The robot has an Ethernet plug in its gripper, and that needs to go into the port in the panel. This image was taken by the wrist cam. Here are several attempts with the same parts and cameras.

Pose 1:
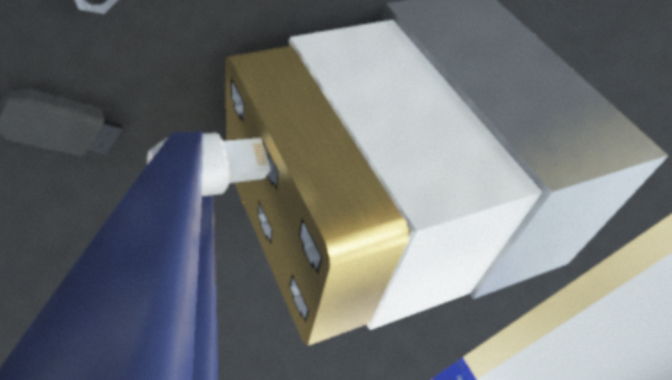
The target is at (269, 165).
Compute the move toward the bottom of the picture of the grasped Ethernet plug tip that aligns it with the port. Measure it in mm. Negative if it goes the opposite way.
2.7
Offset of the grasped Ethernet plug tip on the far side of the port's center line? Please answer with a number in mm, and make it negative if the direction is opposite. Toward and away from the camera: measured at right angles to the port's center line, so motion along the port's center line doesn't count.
2.4
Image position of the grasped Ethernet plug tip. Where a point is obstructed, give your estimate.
(263, 158)
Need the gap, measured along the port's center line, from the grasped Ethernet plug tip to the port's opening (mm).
1.0 mm

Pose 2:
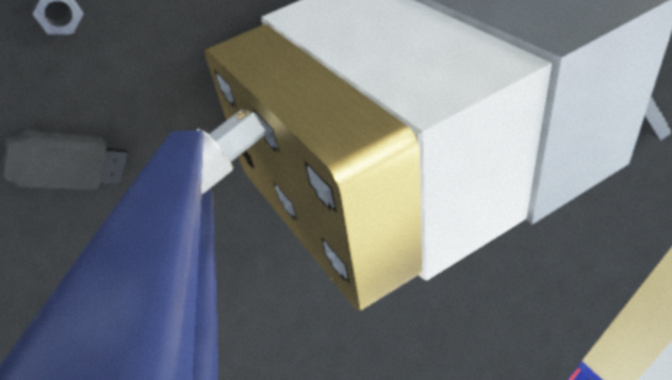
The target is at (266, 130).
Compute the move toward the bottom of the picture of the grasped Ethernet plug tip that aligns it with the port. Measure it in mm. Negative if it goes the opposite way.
4.9
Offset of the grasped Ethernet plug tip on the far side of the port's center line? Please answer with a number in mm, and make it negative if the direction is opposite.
2.0
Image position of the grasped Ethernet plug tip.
(253, 119)
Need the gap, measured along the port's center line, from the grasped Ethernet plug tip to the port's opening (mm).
1.7 mm

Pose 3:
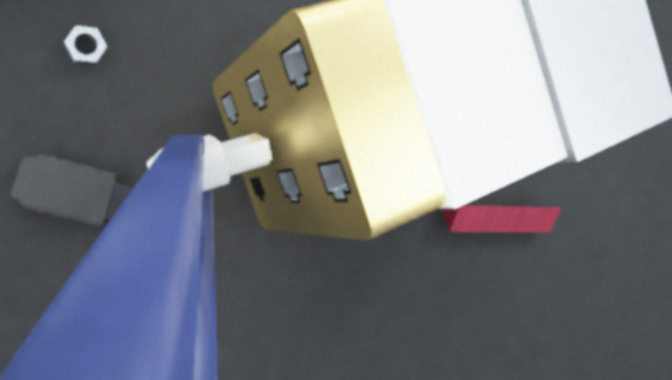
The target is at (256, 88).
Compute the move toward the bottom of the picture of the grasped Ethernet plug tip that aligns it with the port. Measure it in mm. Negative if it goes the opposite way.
-18.2
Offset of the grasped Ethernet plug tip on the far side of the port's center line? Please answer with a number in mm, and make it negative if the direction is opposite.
-0.2
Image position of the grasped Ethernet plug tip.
(264, 145)
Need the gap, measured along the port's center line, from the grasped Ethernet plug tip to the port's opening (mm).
3.6 mm

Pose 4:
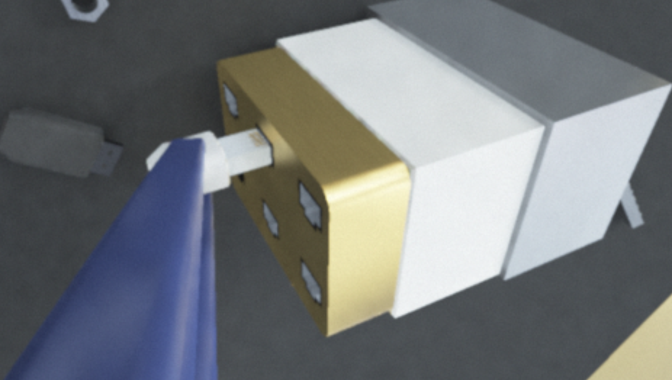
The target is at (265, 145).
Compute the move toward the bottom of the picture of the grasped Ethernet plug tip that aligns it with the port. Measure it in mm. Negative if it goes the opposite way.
0.0
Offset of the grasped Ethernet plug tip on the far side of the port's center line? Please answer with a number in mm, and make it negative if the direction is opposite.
0.0
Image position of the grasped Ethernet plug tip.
(264, 145)
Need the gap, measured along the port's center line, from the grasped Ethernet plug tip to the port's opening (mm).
0.3 mm

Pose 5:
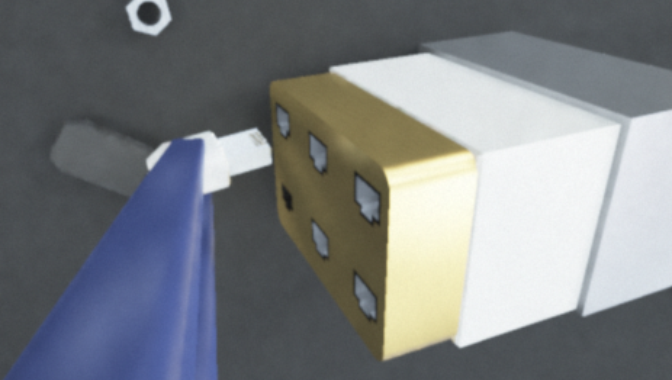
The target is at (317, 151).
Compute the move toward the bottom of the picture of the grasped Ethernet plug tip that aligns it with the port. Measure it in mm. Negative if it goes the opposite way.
5.1
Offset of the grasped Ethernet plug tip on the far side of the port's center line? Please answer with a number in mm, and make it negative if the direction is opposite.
10.5
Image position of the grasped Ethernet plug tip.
(264, 145)
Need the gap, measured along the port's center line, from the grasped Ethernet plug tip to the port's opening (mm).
13.9 mm

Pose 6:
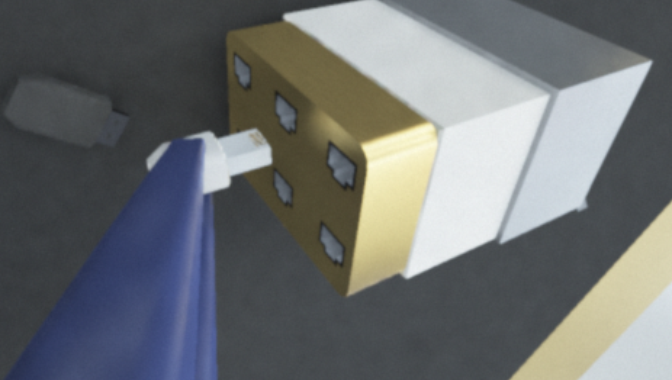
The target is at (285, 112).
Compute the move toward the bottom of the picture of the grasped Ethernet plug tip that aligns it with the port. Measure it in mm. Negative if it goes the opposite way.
-8.7
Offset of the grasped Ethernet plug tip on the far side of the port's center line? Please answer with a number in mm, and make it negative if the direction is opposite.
-0.8
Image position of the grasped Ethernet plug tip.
(264, 145)
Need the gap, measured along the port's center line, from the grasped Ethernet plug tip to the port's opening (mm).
11.0 mm

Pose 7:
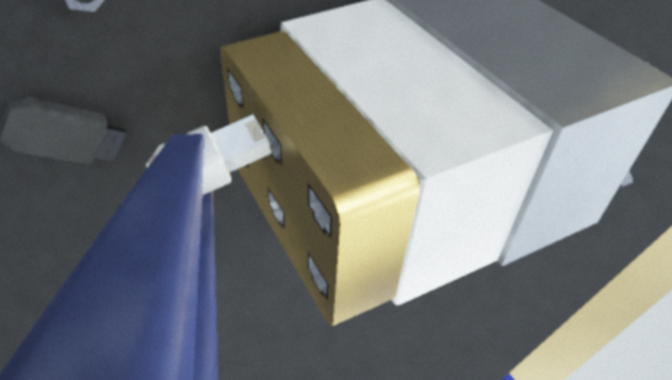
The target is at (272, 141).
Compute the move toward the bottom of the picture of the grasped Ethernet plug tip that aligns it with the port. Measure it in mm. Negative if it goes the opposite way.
3.3
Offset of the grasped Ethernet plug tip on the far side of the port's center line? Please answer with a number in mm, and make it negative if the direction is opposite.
-2.5
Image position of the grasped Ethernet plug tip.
(262, 133)
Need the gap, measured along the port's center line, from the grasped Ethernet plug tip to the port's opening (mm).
3.1 mm

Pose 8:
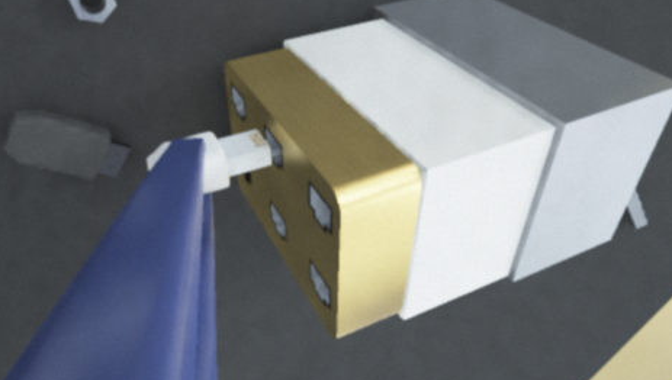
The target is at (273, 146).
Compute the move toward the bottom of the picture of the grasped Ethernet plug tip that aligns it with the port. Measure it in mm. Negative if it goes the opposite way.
0.9
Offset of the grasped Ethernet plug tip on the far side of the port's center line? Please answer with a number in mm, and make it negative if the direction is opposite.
1.4
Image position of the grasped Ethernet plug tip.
(264, 146)
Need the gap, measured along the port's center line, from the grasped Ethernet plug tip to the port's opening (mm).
2.5 mm
